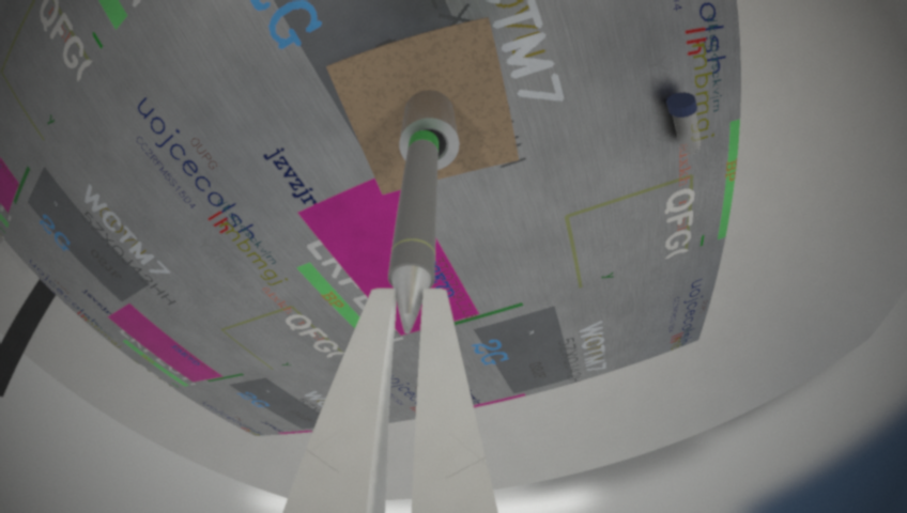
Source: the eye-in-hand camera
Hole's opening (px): [429, 145]
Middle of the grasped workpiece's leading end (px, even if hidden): [423, 142]
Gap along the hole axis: 2.5 mm
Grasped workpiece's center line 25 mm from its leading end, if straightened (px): [423, 165]
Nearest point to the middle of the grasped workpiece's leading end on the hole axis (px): [429, 147]

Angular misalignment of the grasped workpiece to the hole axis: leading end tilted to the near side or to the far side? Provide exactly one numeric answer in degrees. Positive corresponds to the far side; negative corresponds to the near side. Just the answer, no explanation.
-3

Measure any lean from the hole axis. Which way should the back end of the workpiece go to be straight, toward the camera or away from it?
Toward the camera, by 3°.

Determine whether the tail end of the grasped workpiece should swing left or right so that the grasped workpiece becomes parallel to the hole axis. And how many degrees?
2° right

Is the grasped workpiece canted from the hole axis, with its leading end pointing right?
Yes

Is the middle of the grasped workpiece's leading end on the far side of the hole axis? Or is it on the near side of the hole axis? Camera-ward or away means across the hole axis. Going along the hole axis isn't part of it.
Near side

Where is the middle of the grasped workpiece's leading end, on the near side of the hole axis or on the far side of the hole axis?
Near side
